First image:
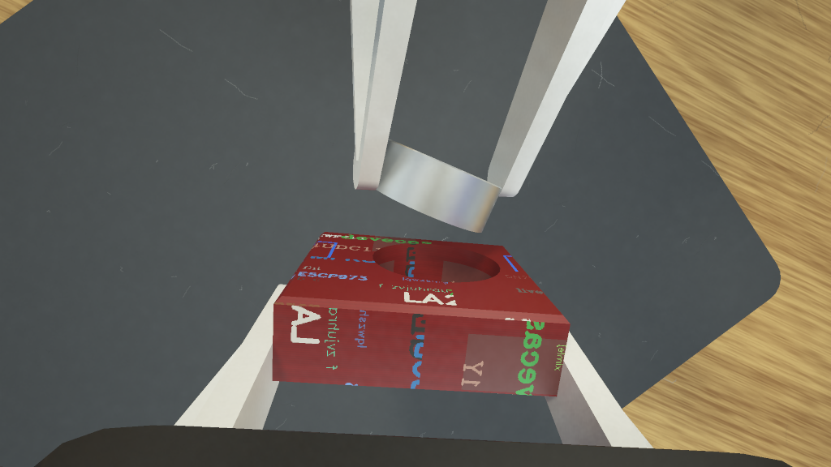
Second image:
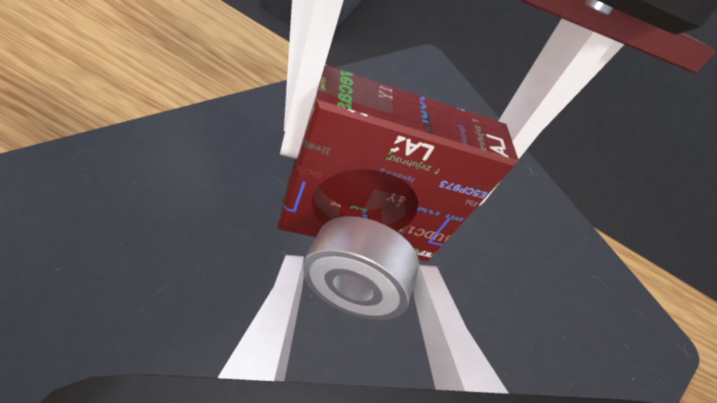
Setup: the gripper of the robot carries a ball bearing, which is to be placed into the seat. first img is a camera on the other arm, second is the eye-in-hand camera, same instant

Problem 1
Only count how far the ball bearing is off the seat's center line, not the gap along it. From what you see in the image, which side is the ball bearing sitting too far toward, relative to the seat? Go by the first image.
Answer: The left
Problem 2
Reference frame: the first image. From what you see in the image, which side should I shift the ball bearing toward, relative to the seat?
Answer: The right
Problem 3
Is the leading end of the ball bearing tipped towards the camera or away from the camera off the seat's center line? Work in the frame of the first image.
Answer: towards
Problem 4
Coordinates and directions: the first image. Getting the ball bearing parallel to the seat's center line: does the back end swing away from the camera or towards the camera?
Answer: towards
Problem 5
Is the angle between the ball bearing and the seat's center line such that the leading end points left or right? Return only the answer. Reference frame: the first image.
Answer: left
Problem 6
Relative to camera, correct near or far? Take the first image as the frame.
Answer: Near
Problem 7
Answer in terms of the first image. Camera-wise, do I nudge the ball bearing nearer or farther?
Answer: nearer
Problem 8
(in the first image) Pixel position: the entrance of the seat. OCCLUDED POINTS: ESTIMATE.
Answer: [436, 260]
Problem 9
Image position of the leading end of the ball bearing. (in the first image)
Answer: [426, 207]
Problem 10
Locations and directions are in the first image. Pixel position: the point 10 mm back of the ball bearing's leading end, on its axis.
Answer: [441, 172]
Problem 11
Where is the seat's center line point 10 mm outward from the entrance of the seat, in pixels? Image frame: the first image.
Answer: [440, 222]
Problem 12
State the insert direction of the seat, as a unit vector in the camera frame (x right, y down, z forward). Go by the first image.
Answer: [-0.09, 0.97, 0.24]
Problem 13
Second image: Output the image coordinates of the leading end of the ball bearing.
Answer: [367, 254]
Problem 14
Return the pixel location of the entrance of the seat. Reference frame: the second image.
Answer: [364, 207]
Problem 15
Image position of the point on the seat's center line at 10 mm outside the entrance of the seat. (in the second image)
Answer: [364, 233]
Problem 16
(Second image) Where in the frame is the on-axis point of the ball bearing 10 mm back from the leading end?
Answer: [356, 281]
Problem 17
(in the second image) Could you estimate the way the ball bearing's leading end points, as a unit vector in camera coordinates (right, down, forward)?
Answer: [0.33, -0.68, 0.66]
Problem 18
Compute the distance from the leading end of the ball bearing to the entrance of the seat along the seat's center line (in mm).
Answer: 12 mm
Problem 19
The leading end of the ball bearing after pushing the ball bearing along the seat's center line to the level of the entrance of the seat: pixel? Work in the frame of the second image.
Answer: [367, 221]
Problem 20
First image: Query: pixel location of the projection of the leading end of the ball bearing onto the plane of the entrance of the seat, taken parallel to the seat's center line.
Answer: [422, 252]
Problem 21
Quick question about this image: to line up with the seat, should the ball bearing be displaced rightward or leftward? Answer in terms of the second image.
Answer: It should be displaced leftward.
